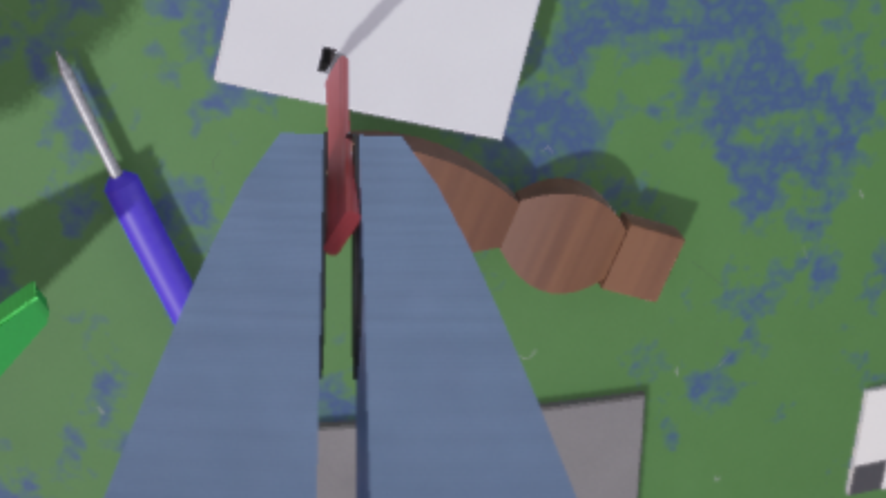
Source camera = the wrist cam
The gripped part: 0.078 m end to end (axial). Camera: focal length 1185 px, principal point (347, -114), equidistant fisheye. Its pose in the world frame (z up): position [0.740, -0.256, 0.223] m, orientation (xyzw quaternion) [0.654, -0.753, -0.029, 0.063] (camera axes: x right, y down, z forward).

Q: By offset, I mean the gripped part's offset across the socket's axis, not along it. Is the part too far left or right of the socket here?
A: right
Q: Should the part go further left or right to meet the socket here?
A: left
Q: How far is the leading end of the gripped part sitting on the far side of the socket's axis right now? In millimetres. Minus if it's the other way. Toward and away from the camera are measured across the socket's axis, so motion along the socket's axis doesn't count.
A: -0.3
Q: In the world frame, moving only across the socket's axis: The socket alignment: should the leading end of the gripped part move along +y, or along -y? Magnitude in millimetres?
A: 1.7 mm +y
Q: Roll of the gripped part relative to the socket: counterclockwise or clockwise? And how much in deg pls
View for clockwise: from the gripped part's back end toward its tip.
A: 17° clockwise
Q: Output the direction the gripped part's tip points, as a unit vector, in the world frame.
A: [-0.01, -0.04, -1.00]
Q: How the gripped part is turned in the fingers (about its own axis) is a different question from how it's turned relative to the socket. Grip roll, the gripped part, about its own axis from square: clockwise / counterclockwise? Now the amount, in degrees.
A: 28° clockwise
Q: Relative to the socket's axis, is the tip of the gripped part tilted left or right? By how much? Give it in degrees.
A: 2° right
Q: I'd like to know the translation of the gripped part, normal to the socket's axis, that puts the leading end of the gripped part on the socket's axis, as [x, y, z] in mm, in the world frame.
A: [-0.4, 1.7, 0.0]
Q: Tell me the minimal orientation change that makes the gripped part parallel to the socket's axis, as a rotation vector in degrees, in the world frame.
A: [2, -1, 0]
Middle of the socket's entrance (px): (326, 60)
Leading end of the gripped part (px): (336, 62)
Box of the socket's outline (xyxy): [317, 47, 335, 73]
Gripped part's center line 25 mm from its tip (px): (337, 103)
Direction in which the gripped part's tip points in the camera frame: [-0.02, -0.12, 0.99]
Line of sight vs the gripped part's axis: 15°
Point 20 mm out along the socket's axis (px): (331, 92)
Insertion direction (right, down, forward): [-0.06, -0.13, 0.99]
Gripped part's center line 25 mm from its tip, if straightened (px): (344, 104)
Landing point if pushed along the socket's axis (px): (335, 57)
